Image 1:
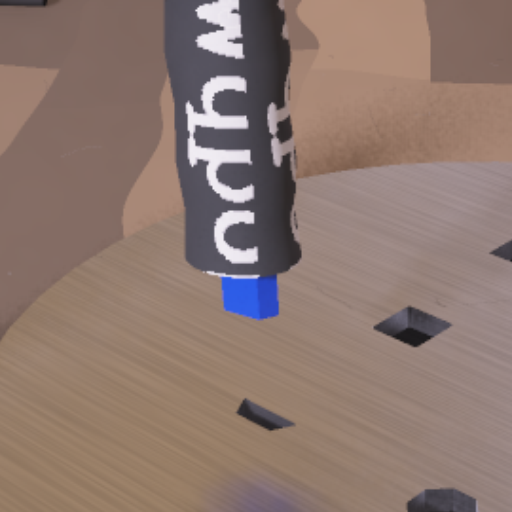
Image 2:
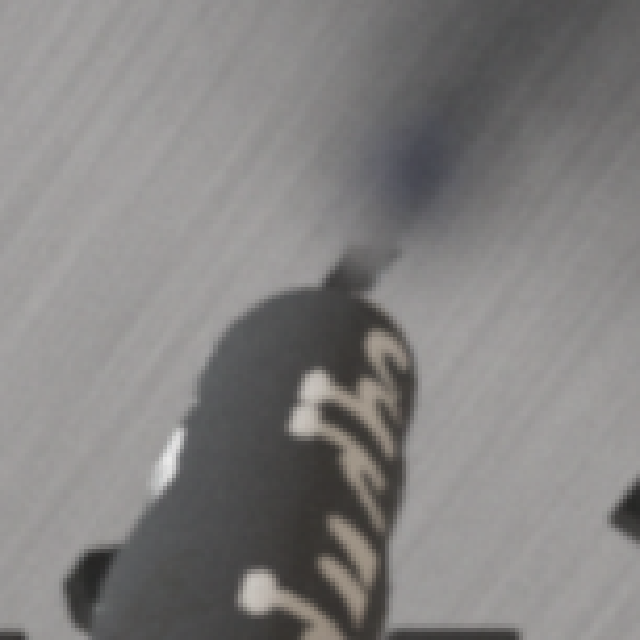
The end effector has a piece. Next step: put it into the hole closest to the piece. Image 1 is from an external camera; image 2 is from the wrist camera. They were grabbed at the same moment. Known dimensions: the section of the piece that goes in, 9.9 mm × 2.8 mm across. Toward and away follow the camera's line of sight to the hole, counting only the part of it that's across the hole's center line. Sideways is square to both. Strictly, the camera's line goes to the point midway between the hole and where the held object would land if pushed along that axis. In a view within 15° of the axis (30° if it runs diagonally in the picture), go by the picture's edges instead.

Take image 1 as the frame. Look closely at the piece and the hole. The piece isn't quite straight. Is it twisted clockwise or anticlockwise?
anticlockwise
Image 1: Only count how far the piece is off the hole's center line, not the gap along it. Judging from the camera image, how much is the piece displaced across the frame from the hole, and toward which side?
0.9 mm toward the left
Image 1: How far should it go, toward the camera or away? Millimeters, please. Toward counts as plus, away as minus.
+1.5 mm
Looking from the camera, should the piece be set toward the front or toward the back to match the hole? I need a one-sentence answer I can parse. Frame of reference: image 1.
It should be set toward the front.
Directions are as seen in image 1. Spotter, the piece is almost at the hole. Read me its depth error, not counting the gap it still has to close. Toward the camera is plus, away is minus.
-1.5 mm
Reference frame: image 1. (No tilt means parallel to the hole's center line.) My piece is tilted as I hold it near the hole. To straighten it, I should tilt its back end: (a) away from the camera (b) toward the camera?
b
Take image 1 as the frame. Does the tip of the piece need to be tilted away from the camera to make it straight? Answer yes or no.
yes
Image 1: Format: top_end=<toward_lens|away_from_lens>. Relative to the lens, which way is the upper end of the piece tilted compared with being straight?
top_end=away_from_lens
